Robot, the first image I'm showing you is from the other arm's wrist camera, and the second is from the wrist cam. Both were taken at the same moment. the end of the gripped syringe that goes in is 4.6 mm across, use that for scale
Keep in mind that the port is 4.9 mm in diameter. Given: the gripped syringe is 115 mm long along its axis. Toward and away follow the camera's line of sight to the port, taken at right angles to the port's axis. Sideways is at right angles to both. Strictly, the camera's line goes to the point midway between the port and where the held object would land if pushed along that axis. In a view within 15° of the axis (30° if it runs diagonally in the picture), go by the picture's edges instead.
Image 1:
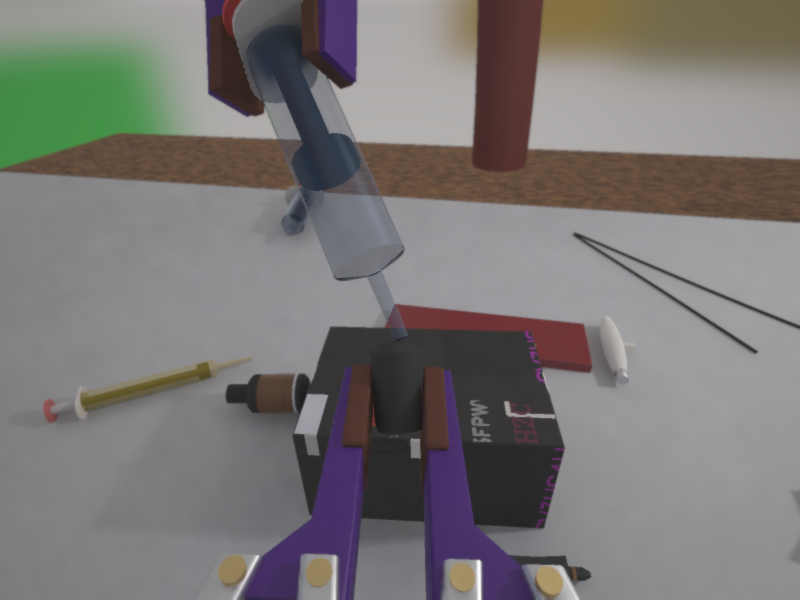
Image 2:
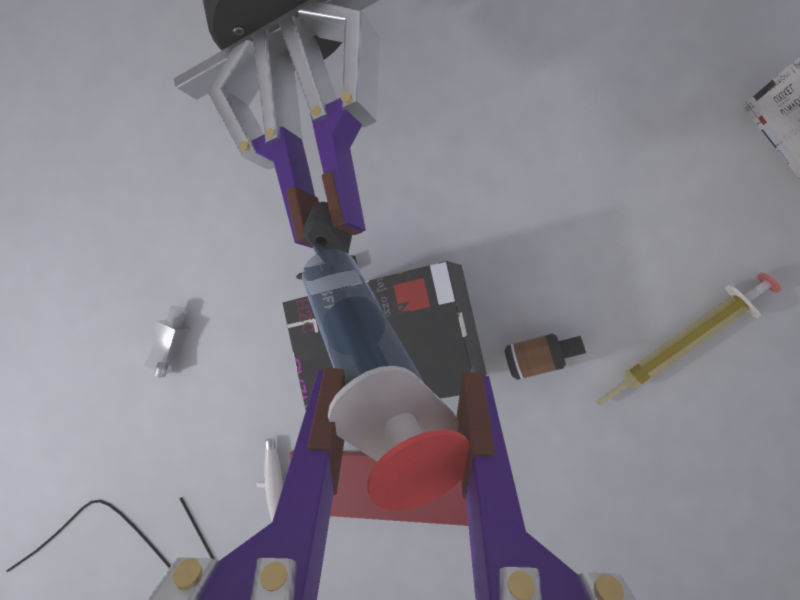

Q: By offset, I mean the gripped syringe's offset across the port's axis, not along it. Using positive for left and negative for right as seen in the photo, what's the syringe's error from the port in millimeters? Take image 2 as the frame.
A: +0.7 mm
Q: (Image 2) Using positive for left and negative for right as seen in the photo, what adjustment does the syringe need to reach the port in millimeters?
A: -0.7 mm
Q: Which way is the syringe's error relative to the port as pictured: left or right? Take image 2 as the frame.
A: Left
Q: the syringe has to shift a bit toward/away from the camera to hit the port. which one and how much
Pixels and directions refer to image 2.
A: toward, 2.6 mm
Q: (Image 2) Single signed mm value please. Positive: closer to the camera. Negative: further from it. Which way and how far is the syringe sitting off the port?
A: -2.6
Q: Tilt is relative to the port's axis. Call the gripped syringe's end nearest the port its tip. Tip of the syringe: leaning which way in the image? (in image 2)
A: Left
